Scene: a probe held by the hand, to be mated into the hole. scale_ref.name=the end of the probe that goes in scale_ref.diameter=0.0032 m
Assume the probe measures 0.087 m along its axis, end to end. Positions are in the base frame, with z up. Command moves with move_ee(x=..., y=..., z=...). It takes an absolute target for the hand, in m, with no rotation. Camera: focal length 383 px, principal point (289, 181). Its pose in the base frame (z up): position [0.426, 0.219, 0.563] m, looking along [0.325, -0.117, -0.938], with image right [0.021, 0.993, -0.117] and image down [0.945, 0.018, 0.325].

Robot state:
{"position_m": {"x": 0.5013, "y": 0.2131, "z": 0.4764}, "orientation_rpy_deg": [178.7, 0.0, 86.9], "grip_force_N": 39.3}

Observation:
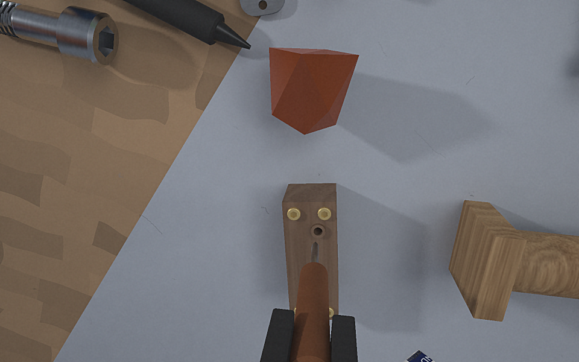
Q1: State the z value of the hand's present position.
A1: 0.4764

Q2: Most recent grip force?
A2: 39.3 N

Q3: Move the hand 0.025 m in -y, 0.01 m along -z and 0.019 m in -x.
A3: move_ee(x=0.4823, y=0.1881, z=0.4664)

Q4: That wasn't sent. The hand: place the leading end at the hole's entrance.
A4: move_ee(x=0.5010, y=0.2138, z=0.4663)
